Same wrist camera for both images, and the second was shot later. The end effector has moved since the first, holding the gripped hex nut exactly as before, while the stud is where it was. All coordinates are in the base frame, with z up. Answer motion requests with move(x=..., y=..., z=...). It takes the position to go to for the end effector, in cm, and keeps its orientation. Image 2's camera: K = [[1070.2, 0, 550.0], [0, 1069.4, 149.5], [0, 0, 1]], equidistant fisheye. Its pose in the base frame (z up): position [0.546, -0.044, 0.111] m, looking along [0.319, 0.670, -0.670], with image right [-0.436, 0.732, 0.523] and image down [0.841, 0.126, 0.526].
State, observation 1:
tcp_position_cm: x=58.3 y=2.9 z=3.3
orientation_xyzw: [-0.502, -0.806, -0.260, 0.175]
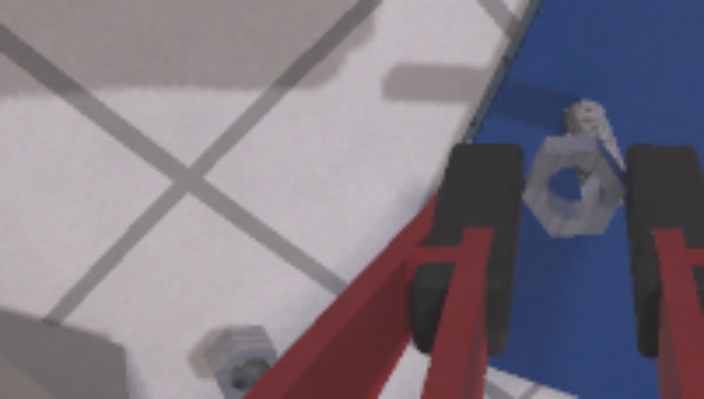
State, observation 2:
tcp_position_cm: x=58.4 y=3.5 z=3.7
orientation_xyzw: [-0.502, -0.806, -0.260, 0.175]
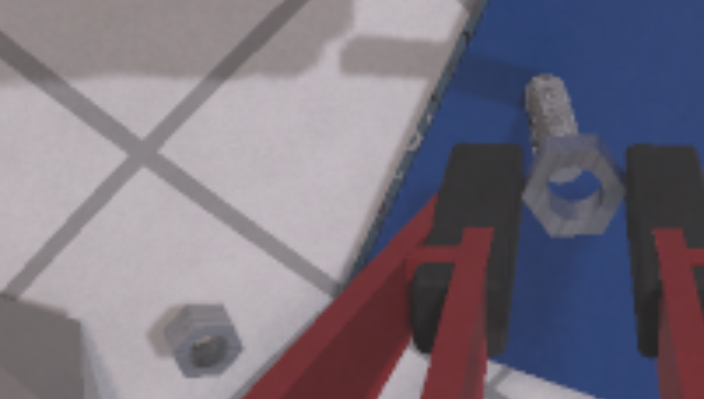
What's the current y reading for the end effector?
3.5

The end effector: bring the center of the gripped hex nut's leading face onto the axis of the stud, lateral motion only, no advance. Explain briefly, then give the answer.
Now at x=58.4 y=3.5 z=3.7
Move by x=0.2 y=0.0 z=0.0
x: 58.4 + 0.2 = 58.6
y: 3.5 + 0.0 = 3.5
z: 3.7 + 0.0 = 3.7
Answer: move(x=58.6, y=3.5, z=3.7)
